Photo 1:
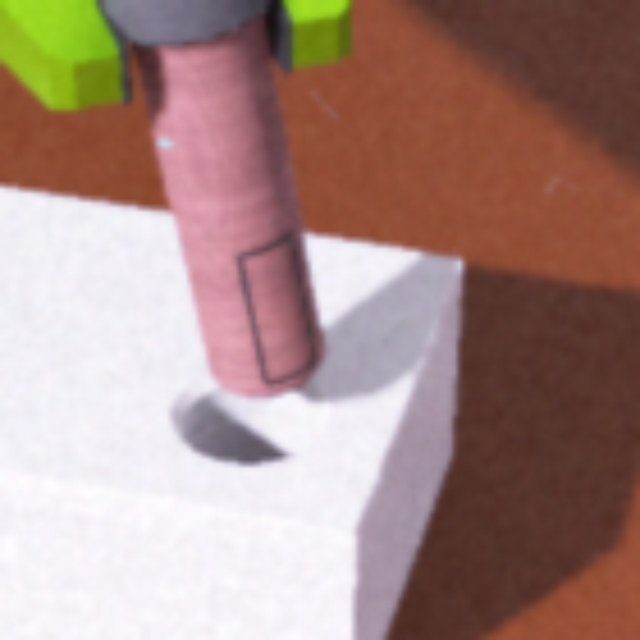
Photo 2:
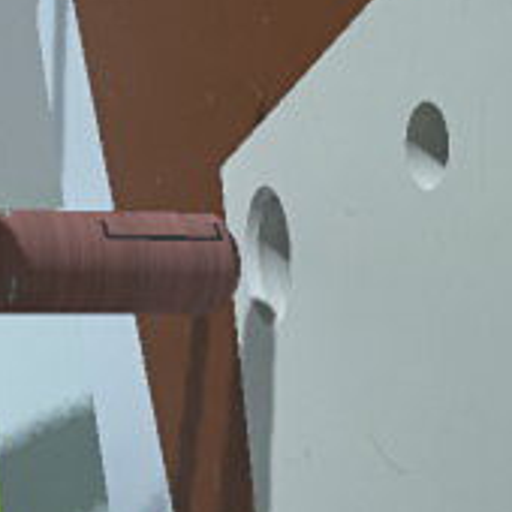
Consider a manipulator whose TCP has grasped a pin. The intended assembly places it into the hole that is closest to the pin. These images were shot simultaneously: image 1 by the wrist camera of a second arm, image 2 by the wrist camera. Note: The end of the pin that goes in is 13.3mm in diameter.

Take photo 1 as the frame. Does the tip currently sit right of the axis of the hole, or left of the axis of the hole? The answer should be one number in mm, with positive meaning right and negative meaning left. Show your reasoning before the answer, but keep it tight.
Tip at [270, 376], hole at [249, 414]
Gap along the axis ≈ 5.0 mm
Pushed straight in, it lands at [271, 413]
Its miss has a component of 22.0 px right
Scale that way ≈ 8.82 px/mm
Offset = 22.0 / 8.82 = 2.5 mm
Answer: 2.5

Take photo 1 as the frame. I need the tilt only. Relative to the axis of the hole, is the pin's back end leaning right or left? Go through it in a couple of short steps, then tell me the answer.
Tip at [270, 376]
30 mm back along its center line: [216, 117]
If it were straight, that would be at [265, 123]
The difference has a component of 49.6 px left
At about 9.87 px/mm, that's 49.6 / 9.87 = 5.0 mm
Its back end leans asin(5.0 / 30) = 10° that way, so its tip points right
Answer: Left

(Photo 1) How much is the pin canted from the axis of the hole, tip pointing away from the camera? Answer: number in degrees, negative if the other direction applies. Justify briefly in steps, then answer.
If it were straight, the pin would be seen about 54° from end-on
It's seen about 59° from end-on
Its back end leans 59 - 54 = 5° away from the camera, so its tip points toward the camera
Answer: -5
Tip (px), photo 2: [224, 264]
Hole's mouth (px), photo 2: [266, 254]
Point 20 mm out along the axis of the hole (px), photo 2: [113, 254]
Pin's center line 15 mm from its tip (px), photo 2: [116, 262]
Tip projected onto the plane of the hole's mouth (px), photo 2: [261, 264]
